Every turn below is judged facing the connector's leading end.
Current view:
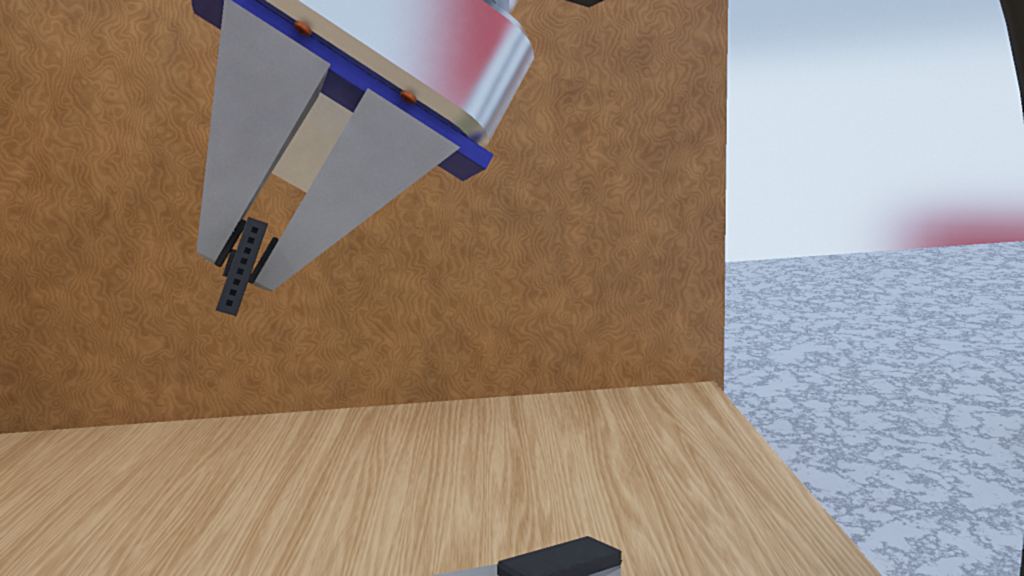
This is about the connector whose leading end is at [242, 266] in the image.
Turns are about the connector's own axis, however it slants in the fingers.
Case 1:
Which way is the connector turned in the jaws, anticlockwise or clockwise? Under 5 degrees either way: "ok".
anticlockwise

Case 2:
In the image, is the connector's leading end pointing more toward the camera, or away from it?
toward
